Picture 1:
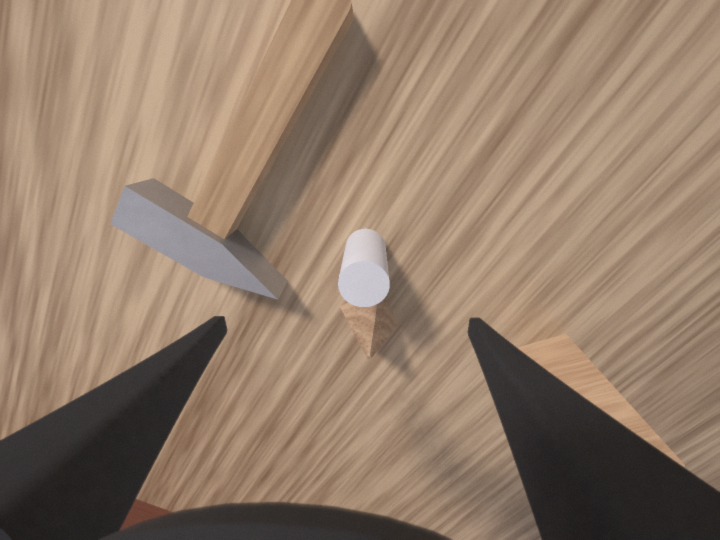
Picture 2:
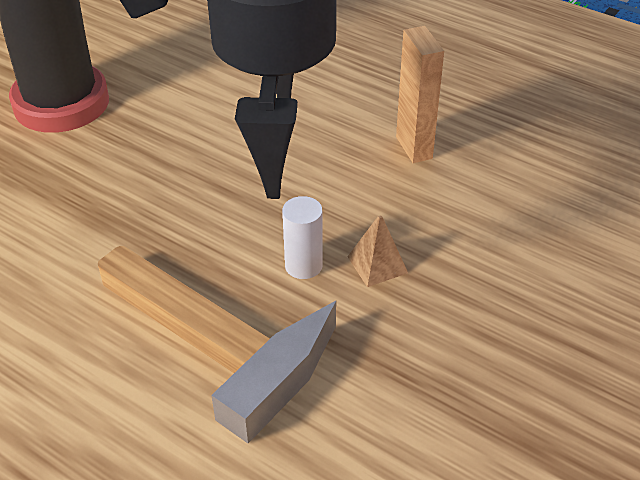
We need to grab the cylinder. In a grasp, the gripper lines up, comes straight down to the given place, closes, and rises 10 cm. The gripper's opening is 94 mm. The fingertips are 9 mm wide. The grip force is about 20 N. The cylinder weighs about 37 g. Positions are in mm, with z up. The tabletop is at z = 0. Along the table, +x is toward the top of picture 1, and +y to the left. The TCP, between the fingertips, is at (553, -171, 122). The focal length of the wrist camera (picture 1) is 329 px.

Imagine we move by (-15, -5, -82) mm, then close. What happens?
It's held firmly, and lifts cleanly.
